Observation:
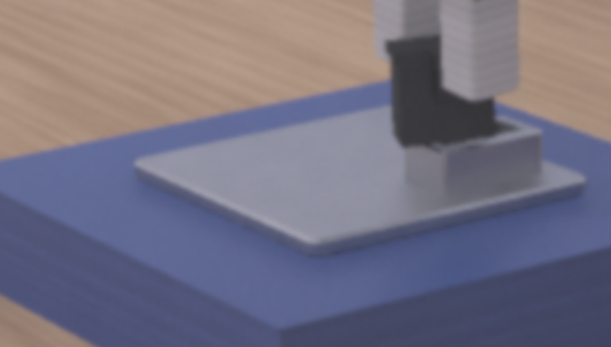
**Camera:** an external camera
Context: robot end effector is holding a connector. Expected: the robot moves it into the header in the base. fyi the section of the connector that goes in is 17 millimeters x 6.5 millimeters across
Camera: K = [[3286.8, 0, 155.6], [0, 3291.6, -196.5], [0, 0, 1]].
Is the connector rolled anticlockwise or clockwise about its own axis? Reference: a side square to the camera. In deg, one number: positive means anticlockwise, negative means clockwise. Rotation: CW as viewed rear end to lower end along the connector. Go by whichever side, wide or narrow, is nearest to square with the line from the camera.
14
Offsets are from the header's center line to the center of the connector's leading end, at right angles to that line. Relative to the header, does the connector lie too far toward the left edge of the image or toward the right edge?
It lies too far toward the left edge.
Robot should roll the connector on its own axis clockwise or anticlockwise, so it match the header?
anticlockwise
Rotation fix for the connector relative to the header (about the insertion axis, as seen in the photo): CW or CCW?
CCW
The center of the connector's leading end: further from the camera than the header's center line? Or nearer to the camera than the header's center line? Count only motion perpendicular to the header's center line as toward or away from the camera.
Nearer
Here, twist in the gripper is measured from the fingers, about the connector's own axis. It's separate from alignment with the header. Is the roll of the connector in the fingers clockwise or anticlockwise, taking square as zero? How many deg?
Clockwise, 23°
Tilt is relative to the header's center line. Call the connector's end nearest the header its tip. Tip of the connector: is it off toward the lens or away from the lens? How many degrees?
Away from the lens, 6°
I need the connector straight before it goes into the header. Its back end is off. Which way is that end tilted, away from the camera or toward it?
Toward the camera.
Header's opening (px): [473, 133]
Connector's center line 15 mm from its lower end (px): [441, 56]
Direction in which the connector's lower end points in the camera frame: [0.05, 0.96, 0.28]
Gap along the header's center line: 1.3 mm
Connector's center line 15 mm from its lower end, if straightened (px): [443, 54]
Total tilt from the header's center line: 6°
